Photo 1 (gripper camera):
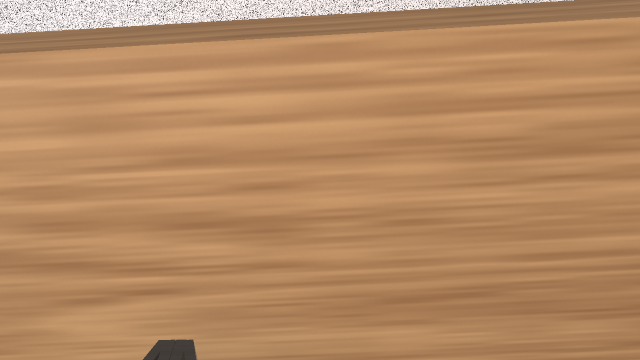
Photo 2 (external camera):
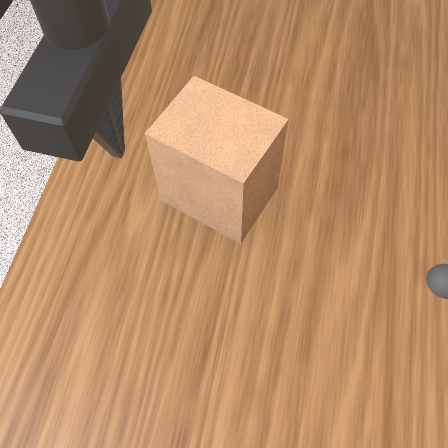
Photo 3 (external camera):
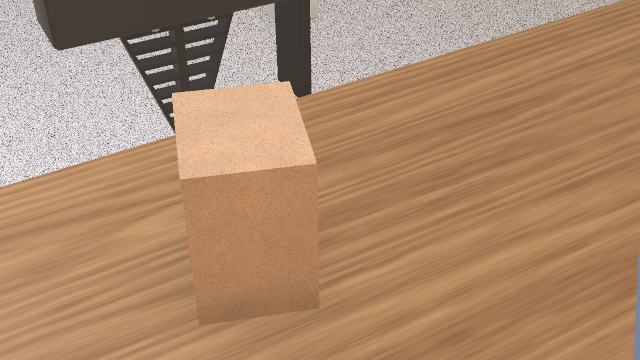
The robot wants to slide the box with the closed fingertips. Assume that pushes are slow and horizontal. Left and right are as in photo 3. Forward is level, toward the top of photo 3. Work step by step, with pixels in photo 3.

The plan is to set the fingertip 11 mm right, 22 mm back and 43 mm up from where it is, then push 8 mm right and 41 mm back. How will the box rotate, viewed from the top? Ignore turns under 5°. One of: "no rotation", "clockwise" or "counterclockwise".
Center of mass: [245, 200]
Path: [195, 106] to [200, 143]
Looking along the push, its line passes 21 mm right of the center of mass.
Pushing on the right turns it counterclockwise.
Answer: counterclockwise
